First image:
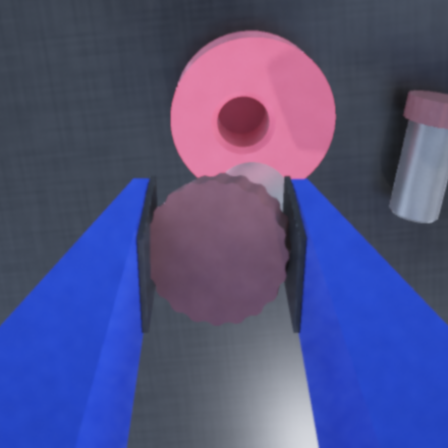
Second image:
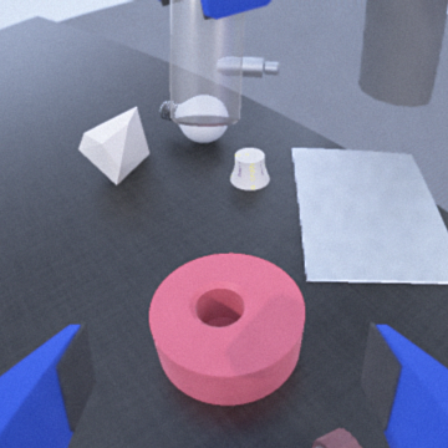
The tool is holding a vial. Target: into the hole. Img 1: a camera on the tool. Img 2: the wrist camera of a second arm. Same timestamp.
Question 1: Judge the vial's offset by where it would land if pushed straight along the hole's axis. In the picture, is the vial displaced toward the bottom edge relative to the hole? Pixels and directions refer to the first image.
No

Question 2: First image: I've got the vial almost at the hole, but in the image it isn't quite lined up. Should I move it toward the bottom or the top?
bottom

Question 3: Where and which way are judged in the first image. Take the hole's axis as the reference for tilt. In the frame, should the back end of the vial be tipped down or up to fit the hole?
down

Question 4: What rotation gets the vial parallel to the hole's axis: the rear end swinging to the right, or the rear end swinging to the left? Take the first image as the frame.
right

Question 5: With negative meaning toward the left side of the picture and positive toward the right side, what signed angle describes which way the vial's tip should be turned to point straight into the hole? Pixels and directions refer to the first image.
-11°

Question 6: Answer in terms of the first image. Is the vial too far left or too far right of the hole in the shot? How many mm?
Left, 1.2 mm

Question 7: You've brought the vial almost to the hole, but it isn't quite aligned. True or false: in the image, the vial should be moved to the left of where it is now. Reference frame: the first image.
False
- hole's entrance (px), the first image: [243, 123]
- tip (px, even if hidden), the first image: [253, 200]
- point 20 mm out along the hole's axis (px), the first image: [246, 139]
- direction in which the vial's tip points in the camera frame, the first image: [0.19, -0.08, 0.98]
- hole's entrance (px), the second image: [219, 303]
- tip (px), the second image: [205, 120]
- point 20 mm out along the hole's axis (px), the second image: [216, 265]
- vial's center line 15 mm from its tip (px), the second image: [206, 63]
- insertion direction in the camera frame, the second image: [0.05, 0.64, 0.77]
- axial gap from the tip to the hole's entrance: 72.8 mm
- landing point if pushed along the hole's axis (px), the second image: [220, 300]
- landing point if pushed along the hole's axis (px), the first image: [240, 121]

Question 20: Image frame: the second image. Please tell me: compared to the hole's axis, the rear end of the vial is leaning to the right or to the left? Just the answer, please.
right

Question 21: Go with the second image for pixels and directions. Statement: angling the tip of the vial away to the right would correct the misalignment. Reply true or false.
true
